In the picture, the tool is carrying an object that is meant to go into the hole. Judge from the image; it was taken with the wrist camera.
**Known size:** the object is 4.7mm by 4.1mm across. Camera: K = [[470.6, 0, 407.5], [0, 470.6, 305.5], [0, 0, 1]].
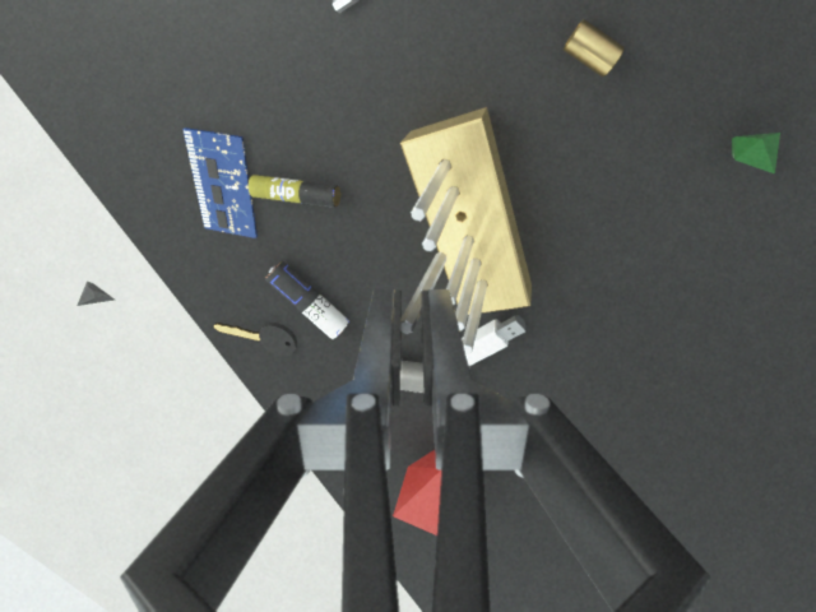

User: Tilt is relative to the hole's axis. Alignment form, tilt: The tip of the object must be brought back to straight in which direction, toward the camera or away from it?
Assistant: The tip must be brought back 6° toward the camera.

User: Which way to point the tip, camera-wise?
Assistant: Toward the camera.

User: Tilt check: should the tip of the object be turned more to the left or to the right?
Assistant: left

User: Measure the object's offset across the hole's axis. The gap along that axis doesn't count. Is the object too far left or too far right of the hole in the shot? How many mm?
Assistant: Left, 1.5 mm

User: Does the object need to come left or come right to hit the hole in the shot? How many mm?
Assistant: Right, 1.5 mm

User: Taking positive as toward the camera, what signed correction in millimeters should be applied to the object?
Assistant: +4.1 mm

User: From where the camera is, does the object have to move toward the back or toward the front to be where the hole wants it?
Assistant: front

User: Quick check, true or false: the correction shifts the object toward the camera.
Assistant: True
